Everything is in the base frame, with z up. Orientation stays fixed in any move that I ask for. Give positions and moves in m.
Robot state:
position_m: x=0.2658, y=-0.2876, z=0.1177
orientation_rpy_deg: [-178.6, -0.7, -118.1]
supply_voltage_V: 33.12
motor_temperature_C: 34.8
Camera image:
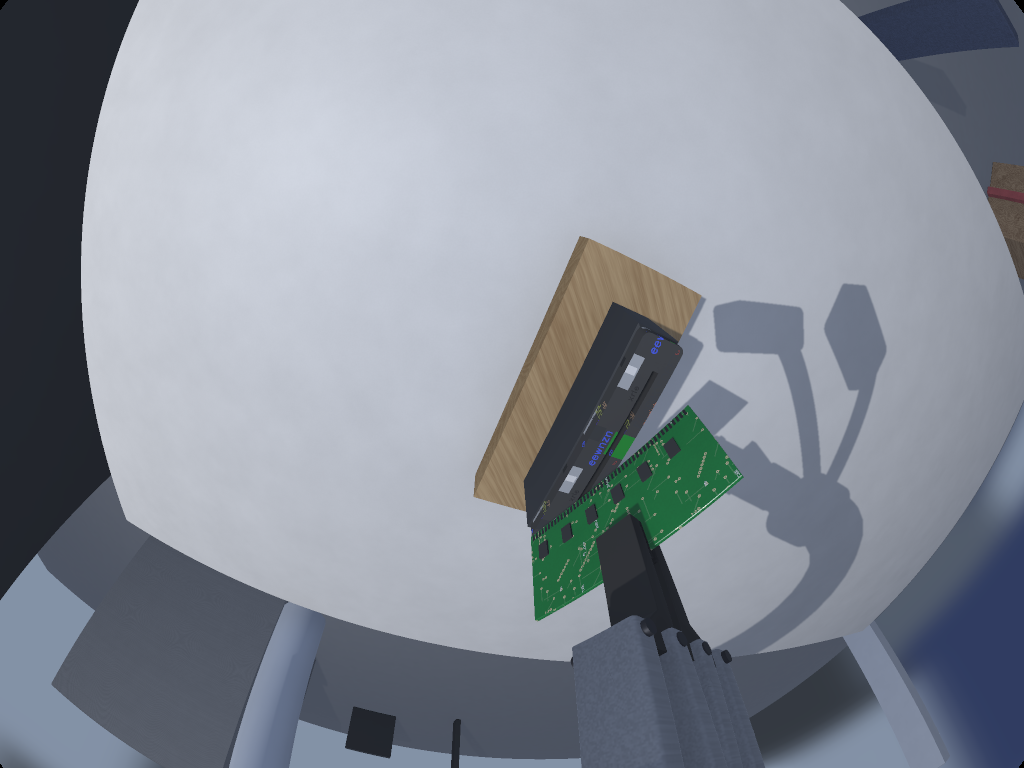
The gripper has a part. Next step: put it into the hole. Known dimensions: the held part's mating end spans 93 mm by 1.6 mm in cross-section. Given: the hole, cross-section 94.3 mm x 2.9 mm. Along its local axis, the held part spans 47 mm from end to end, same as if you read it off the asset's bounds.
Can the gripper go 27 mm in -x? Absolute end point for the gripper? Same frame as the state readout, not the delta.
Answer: x=0.2388, y=-0.2876, z=0.1177

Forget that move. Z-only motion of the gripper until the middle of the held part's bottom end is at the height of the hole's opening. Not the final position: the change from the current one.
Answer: x=0.0000, y=0.0000, z=-0.0109
